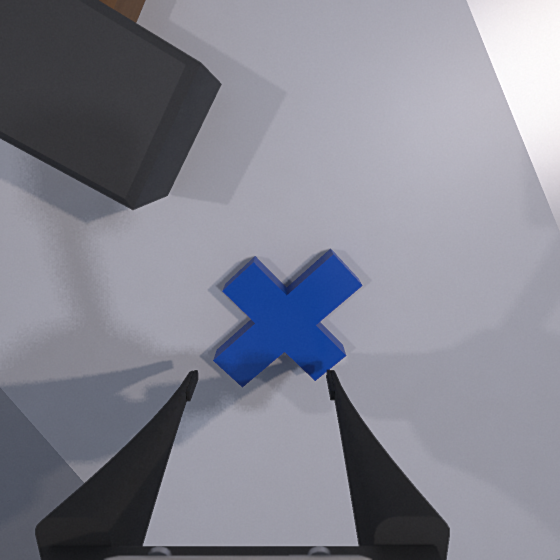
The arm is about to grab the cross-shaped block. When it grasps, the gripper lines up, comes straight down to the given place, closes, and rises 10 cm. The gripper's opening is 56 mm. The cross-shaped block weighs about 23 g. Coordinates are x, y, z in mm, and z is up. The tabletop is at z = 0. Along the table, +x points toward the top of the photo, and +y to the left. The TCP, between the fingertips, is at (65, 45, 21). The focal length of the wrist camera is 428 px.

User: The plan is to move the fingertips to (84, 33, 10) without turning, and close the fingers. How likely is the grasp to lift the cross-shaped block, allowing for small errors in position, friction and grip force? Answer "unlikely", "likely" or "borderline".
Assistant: borderline

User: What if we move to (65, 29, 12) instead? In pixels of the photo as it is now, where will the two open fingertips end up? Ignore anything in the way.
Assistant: (236, 363) and (357, 362)

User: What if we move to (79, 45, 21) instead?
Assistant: (196, 345) and (327, 344)
